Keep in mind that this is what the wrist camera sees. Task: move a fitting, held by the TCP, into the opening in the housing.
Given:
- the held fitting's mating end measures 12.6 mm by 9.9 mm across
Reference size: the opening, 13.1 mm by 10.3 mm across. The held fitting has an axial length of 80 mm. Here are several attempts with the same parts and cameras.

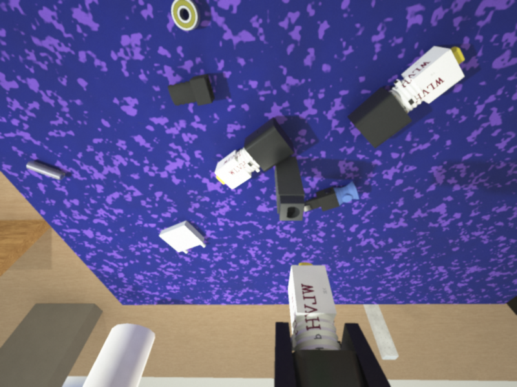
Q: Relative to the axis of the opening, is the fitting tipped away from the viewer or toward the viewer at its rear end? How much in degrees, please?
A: 0 degrees
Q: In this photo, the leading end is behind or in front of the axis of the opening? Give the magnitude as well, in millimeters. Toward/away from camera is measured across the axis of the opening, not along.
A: 3.9 mm in front
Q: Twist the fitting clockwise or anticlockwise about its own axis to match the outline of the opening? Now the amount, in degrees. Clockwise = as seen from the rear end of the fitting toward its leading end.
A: 0 degrees
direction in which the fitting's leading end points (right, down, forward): [0.02, -0.62, 0.78]
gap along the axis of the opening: 53.4 mm

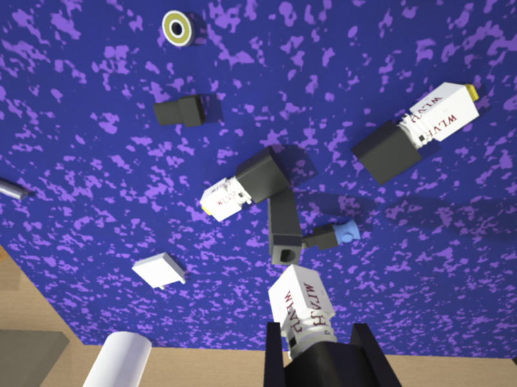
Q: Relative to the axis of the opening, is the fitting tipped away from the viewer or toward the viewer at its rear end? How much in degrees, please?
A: 2 degrees away
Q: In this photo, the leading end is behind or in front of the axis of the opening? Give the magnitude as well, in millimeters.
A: 2.7 mm in front
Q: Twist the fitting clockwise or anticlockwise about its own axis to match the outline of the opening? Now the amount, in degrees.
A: 27 degrees anticlockwise
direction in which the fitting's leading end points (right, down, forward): [-0.14, -0.54, 0.83]
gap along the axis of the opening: 15.4 mm

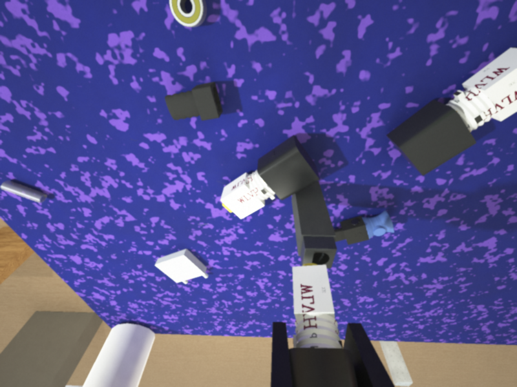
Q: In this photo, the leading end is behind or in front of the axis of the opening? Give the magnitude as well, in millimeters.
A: 0.7 mm behind
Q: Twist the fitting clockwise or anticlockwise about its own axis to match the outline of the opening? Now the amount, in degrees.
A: 13 degrees clockwise
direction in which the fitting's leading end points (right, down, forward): [0.09, -0.60, 0.79]
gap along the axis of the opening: 5.9 mm

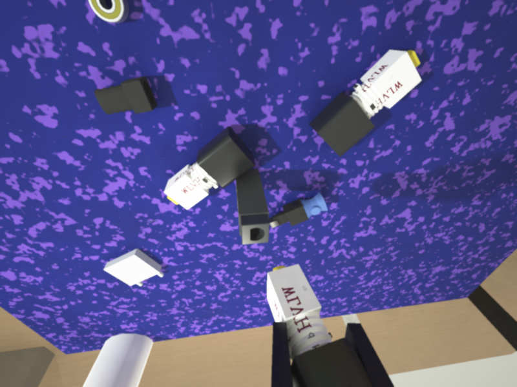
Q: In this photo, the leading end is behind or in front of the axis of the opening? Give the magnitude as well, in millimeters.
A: 5.9 mm behind
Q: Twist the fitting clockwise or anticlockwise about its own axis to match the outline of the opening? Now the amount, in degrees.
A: 2 degrees clockwise
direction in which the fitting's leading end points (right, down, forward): [-0.29, -0.55, 0.78]
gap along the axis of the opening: 28.5 mm

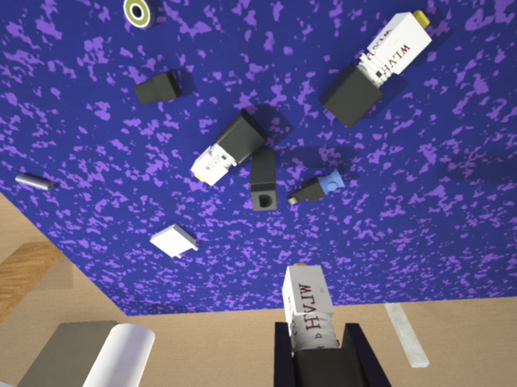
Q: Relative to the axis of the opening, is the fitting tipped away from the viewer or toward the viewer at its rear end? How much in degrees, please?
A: 1 degree away
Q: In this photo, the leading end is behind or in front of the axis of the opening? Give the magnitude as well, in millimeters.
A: 13.1 mm behind
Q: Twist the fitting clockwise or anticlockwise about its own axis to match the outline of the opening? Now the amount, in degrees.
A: 9 degrees anticlockwise
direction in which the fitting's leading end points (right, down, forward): [-0.05, -0.60, 0.80]
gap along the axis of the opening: 52.7 mm

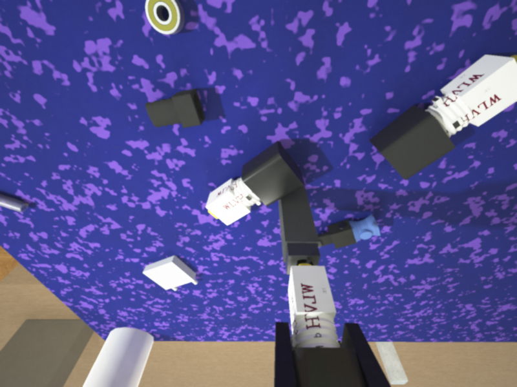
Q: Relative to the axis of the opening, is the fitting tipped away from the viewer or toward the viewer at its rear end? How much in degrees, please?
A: 0 degrees
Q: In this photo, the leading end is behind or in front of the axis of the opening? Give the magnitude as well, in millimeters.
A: 0.1 mm in front
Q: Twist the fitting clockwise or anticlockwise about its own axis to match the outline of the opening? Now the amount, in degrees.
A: 0 degrees
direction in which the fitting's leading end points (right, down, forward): [0.02, -0.59, 0.80]
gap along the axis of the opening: 2.6 mm

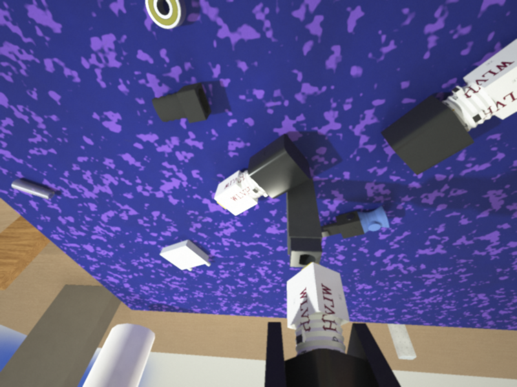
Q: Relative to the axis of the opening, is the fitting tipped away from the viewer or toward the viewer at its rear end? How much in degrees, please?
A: 3 degrees toward
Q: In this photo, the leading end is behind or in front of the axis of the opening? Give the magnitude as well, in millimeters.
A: 3.1 mm in front
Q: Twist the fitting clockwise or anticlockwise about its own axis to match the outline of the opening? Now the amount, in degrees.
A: 31 degrees anticlockwise
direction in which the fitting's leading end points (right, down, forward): [0.09, -0.63, 0.77]
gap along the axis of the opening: 7.4 mm

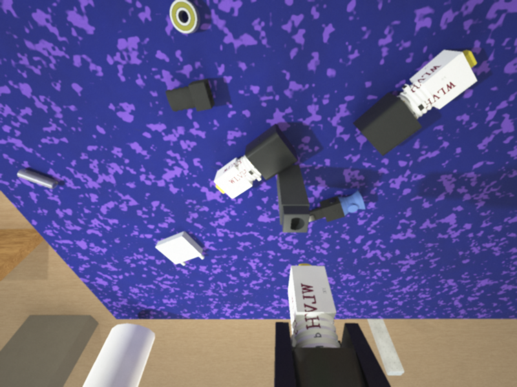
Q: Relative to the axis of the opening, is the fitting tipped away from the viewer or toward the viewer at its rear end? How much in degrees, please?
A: 0 degrees
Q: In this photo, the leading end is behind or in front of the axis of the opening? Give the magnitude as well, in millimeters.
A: 0.0 mm
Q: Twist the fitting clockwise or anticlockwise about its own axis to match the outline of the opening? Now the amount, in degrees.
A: 0 degrees
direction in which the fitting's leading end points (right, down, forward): [0.02, -0.59, 0.80]
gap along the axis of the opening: 39.5 mm
